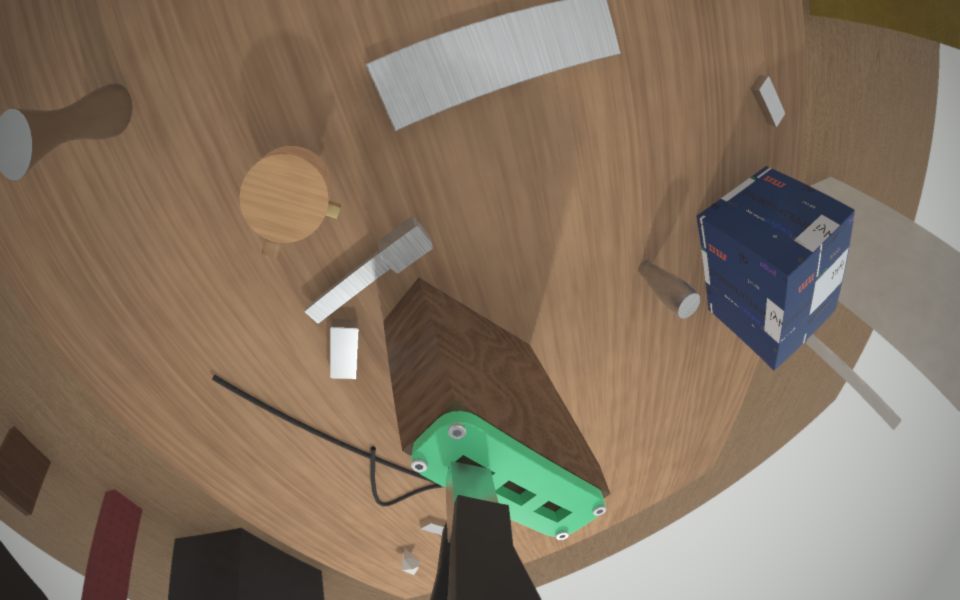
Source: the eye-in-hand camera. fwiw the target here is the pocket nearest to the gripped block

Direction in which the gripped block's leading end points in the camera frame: [-0.10, -0.11, 0.99]
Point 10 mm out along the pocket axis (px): (472,488)
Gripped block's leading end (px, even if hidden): (467,473)
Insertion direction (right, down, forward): [-0.03, -0.36, 0.93]
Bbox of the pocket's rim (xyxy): [447, 454, 495, 485]
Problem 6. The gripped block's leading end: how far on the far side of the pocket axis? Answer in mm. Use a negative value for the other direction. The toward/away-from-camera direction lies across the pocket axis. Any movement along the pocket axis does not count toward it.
0.5
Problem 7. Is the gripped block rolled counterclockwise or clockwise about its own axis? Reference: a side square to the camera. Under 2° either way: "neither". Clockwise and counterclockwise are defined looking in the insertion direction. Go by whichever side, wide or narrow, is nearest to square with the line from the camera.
Clockwise
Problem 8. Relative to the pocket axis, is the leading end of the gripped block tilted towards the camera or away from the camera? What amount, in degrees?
Away, 15°
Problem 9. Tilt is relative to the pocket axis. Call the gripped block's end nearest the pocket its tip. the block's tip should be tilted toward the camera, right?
yes
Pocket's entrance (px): (471,470)
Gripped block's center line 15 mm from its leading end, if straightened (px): (467,501)
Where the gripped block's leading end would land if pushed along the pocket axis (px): (467,471)
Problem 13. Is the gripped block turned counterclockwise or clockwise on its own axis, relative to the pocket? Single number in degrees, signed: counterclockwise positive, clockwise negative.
24
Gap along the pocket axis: 1.3 mm
